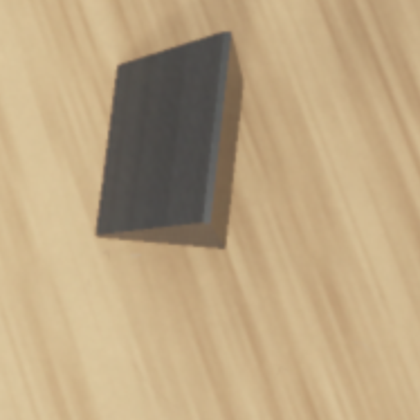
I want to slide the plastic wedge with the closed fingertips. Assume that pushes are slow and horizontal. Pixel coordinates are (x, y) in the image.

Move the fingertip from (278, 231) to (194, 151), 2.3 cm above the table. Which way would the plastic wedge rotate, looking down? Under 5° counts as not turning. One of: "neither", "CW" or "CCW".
CW
